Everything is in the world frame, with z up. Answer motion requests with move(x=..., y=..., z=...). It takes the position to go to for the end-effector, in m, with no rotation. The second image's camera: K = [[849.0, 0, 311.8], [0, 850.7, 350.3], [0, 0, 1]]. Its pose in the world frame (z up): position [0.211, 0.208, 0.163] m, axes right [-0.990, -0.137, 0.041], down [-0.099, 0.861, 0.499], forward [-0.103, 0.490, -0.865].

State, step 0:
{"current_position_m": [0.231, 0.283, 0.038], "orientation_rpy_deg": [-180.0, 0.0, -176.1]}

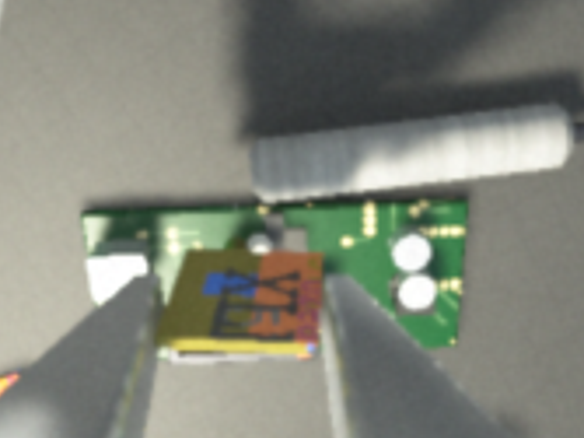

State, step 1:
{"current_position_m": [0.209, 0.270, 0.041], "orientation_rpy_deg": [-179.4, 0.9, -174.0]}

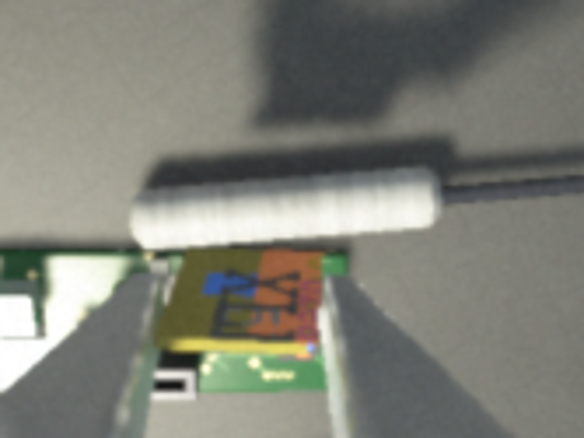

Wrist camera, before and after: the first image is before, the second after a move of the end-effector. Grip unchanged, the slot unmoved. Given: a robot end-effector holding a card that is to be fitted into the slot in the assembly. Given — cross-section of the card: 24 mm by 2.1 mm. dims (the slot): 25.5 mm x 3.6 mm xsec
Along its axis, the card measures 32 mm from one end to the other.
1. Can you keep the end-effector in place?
move(x=0.209, y=0.270, z=0.041)

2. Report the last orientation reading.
[-179.4, 0.9, -174.0]
